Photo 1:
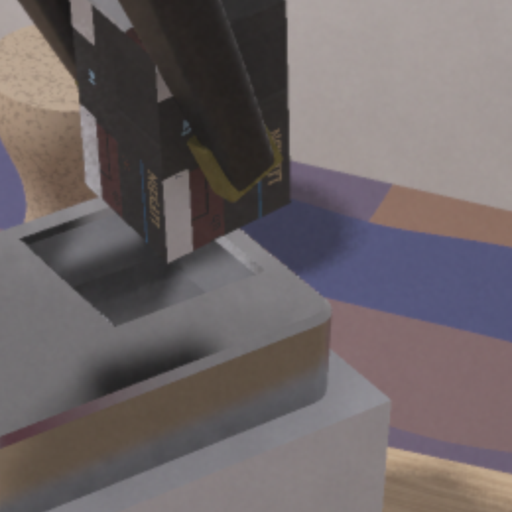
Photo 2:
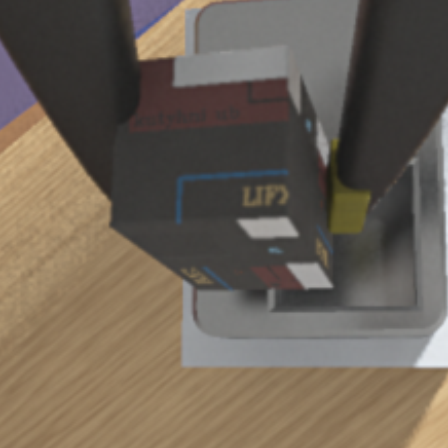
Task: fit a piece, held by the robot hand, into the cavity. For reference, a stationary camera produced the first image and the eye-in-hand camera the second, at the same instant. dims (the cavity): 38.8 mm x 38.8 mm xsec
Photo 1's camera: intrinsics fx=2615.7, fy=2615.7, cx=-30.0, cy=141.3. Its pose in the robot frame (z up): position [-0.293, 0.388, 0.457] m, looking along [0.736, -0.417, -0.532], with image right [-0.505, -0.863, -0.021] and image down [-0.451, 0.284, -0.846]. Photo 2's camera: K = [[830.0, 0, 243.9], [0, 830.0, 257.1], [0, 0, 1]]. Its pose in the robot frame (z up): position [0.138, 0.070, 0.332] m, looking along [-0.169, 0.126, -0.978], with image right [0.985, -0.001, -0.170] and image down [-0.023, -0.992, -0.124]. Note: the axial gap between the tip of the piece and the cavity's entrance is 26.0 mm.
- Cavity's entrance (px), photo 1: (140, 254)
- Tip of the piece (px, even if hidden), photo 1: (187, 195)
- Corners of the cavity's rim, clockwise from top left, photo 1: (27, 239), (163, 192), (256, 269), (116, 321)
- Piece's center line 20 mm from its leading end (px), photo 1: (183, 126)
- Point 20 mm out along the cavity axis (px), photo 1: (141, 183)
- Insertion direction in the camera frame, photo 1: [0.02, 0.85, 0.53]
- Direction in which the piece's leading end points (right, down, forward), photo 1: [0.09, 0.77, 0.63]
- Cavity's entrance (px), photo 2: (343, 235)
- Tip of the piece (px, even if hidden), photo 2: (266, 224)
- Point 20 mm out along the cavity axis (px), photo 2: (338, 223)
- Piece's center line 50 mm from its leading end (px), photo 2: (209, 149)
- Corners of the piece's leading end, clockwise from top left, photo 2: (207, 167), (330, 159), (331, 285), (202, 289)
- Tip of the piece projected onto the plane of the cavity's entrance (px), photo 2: (280, 239)
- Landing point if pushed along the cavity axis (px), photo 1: (185, 289)
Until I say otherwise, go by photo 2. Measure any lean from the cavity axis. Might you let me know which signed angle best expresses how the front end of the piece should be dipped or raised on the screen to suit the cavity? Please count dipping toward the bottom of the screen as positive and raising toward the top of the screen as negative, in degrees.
-7°
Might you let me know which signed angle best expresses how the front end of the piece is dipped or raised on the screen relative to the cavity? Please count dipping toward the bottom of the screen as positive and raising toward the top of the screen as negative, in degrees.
+7°
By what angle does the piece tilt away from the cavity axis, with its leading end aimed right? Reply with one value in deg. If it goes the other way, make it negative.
4
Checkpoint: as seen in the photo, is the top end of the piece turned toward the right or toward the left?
left
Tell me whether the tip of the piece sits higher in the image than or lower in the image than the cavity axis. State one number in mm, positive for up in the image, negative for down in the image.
-0.8
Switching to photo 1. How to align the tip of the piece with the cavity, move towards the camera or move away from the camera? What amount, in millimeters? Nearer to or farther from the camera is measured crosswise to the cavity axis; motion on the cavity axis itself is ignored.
Away, 13.9 mm
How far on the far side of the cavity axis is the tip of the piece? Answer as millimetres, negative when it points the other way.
-13.9
